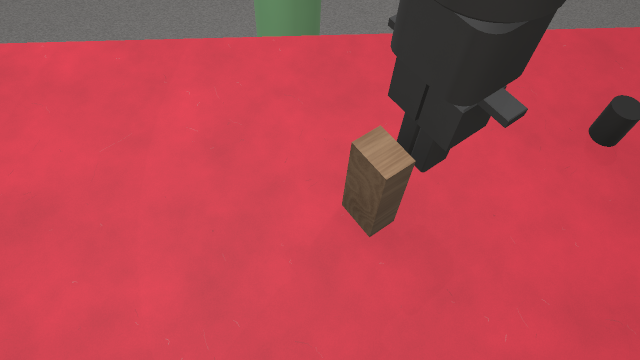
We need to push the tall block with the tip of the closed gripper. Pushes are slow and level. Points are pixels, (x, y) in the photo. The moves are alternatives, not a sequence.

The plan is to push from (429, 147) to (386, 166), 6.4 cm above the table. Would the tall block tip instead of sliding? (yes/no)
yes

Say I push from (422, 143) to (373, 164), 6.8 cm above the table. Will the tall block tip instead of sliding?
Yes
